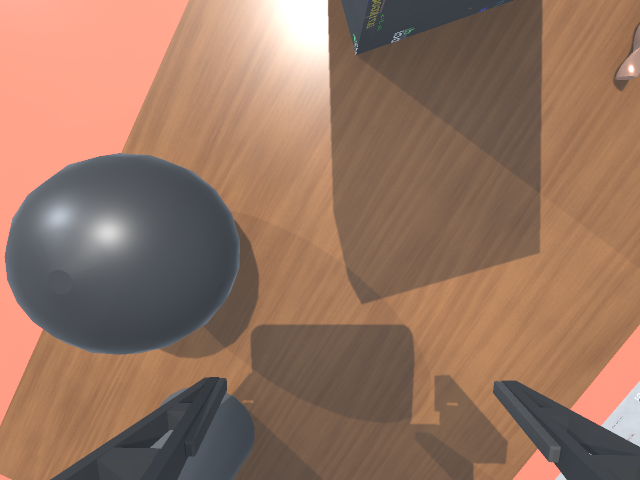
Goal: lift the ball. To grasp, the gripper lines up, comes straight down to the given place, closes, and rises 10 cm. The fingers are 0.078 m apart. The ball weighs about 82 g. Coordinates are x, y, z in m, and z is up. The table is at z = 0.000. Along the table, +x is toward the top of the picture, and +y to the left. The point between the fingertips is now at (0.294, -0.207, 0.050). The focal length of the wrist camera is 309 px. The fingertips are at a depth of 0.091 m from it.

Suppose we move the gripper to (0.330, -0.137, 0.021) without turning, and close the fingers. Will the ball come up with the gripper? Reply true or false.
true

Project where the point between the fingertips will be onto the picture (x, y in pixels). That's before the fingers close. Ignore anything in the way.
(163, 245)

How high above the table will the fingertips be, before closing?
0.021 m
